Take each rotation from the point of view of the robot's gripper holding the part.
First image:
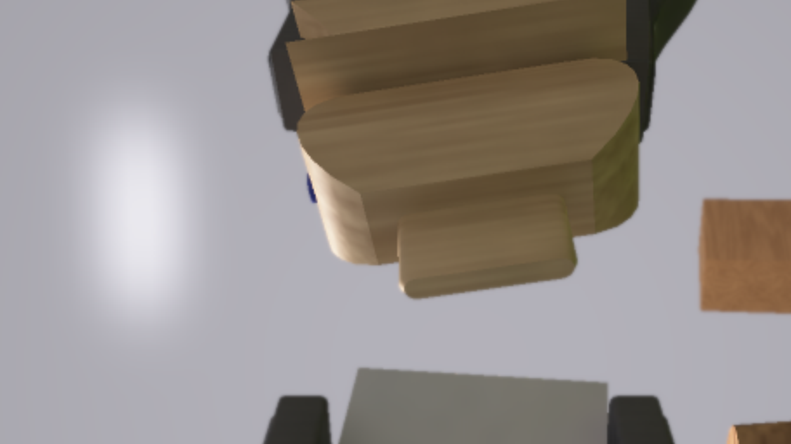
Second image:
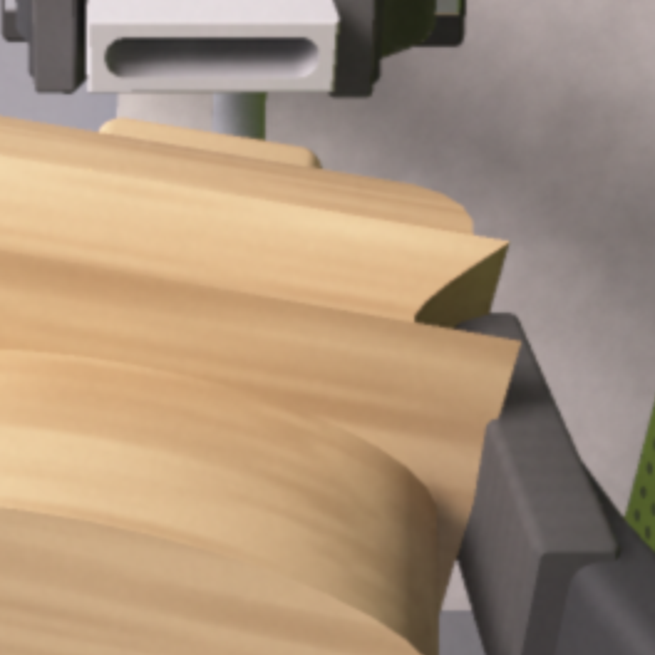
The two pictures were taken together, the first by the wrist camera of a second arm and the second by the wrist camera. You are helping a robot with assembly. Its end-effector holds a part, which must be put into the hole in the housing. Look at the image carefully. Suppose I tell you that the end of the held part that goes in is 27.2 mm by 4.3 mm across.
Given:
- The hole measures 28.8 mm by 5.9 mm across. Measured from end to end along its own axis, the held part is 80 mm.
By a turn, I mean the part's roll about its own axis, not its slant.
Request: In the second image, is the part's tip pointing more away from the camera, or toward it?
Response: away
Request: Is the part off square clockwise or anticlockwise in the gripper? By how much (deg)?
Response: clockwise, 6 degrees
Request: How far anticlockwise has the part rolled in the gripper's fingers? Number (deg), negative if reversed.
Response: -6
